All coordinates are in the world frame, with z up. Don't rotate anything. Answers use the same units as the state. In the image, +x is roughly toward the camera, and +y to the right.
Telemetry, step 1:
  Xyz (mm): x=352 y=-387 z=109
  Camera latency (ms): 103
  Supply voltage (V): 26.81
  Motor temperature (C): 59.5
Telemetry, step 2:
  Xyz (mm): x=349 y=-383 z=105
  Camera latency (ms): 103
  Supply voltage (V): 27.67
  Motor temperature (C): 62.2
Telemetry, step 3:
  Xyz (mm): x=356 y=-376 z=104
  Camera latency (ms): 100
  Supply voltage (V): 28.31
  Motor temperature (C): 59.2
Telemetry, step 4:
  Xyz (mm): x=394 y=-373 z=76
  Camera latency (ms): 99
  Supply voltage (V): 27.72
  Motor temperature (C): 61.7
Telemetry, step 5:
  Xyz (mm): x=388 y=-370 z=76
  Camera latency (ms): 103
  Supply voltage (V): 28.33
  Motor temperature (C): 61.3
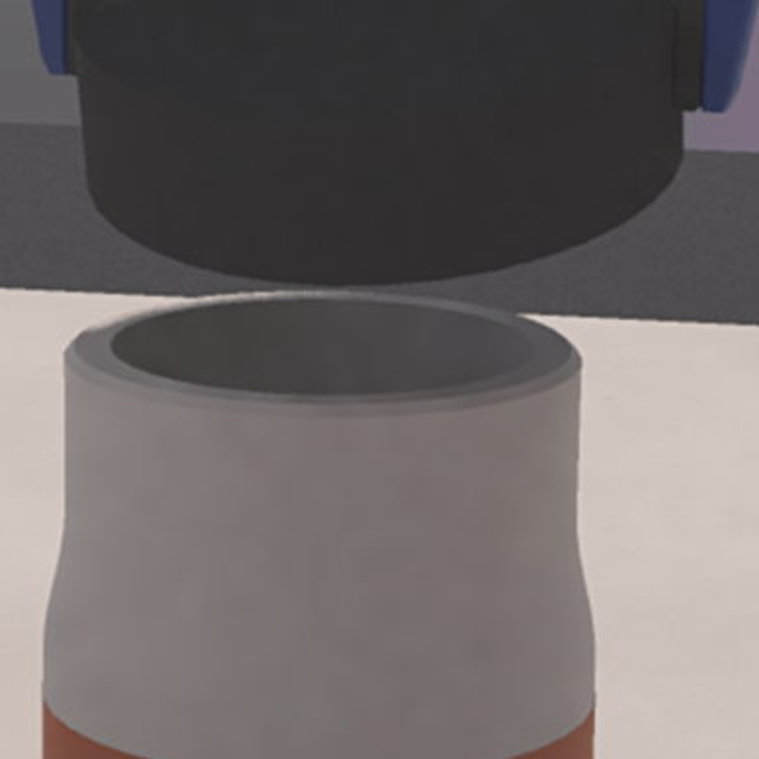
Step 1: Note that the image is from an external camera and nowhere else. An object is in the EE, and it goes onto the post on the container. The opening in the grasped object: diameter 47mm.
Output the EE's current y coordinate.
-370 mm
